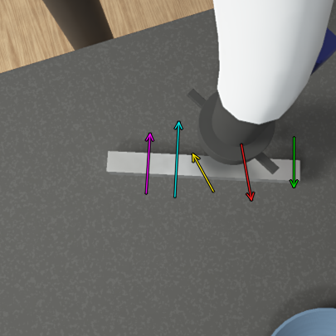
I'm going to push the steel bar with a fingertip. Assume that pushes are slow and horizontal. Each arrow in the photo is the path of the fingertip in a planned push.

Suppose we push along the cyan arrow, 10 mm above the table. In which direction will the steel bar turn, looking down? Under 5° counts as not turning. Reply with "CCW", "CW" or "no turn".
CW
